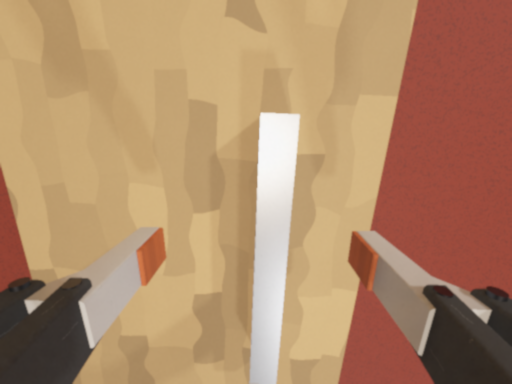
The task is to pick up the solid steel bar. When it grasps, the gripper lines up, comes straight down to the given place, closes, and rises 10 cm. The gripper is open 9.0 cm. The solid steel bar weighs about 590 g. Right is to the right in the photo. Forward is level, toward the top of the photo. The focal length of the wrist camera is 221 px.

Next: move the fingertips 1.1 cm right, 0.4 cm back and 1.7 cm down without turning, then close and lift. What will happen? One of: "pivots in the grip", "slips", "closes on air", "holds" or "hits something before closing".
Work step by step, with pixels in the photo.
Open fingertips: [198, 233] and [356, 236]
Their height above the table: 1.5 cm
Way in: clear.
The fingers overlap it by 1.2 cm from their tips.
Width at the pads: 1.7 cm
Once gripped, the pads press on it head-on.
Weight: about 590 g
Center of mass: [268, 259], 1.7 cm horizontally from the middle of where it's gripped
The pads can hold that.
Answer: holds
